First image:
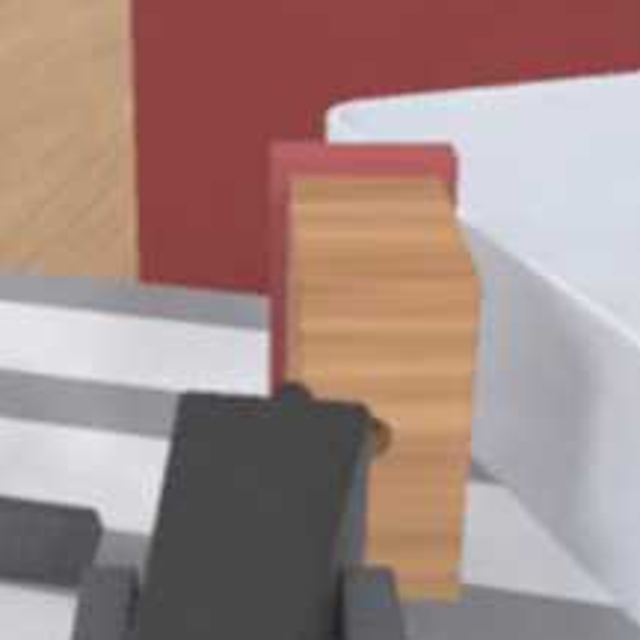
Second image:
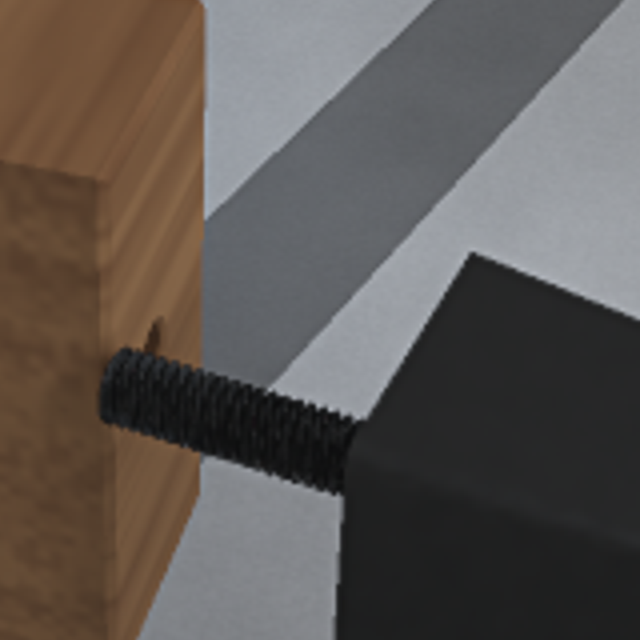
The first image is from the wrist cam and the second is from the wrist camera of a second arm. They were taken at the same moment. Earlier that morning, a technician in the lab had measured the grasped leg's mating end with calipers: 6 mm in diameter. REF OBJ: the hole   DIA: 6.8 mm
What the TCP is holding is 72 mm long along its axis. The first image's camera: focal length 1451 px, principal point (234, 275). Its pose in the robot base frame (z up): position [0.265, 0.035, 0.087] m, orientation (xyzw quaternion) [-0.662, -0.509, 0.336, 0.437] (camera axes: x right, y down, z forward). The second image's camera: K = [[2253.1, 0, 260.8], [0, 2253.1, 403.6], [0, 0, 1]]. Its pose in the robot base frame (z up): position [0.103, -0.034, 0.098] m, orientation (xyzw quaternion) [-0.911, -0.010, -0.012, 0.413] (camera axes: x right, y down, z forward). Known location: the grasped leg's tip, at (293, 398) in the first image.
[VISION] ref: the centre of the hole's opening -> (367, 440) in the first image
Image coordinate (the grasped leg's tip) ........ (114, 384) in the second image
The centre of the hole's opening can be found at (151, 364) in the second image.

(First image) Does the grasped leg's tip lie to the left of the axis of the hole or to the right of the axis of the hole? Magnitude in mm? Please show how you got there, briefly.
Tip at (293, 398), hole at (367, 440)
Gap along the axis ≈ 0.6 mm
Pushed straight in, it lands at (292, 397)
Its miss has a component of 68.8 px to the left
Scale that way ≈ 7.16 px/mm
Offset = 68.8 / 7.16 = 9.6 mm
Final answer: 9.6 mm left
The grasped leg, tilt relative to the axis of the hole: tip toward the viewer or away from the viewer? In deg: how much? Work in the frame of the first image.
2° away
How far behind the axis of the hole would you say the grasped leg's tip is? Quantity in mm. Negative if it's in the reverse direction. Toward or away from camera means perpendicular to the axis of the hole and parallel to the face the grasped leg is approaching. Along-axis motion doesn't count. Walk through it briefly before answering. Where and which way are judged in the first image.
The first image: tip at (293, 398), hole at (367, 440)
The second image: tip at (114, 384), hole at (151, 364)
Let g be the gap along the axis, d the offset away from the first image's camera, and s the offset to the right in the first image
s ≈ -9.6 mm
In the first image it looks -7.2 mm out along the axis: 0.5 g + 0.86 d + 0.04 s = -7.2
In the second image it looks -2.3 mm out along the axis: 0.97 g + 0.17 d + 0.15 s = -2.3
Solving: g = 0.6 mm, d = -8.3 mm
Final answer: -8.3
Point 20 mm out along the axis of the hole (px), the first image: (380, 517)
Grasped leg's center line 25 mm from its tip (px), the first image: (269, 492)
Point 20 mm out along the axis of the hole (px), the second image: (403, 414)
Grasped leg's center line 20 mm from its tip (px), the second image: (372, 465)
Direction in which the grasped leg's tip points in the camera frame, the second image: [-0.91, -0.28, 0.29]
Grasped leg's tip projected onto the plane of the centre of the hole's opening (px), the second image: (107, 382)
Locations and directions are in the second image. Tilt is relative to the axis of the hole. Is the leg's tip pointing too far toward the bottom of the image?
No
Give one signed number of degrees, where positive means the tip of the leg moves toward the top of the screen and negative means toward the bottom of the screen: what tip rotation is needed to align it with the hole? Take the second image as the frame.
-5
